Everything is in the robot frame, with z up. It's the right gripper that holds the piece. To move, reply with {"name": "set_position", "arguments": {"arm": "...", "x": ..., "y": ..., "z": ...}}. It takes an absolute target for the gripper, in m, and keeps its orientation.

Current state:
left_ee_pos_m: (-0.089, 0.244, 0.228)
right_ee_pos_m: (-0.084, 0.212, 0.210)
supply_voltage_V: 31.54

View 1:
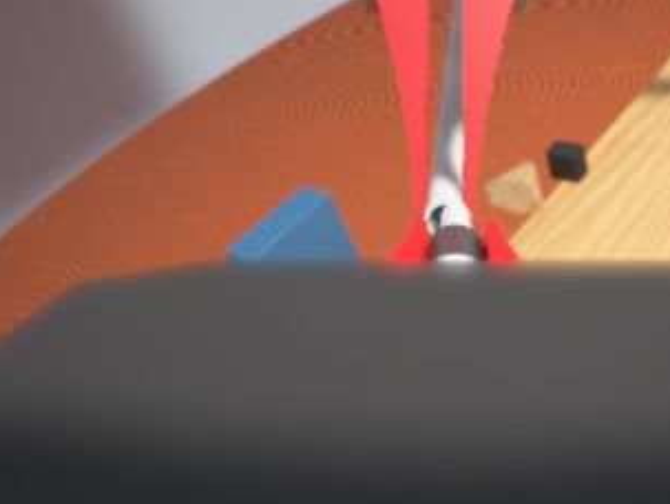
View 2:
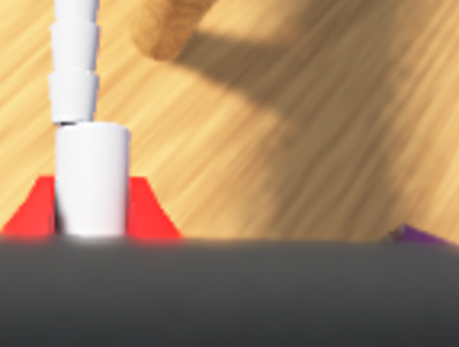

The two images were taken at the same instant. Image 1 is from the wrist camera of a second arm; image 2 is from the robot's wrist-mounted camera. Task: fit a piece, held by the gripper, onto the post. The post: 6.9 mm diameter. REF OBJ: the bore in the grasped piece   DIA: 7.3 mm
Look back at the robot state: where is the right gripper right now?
(-0.084, 0.212, 0.210)
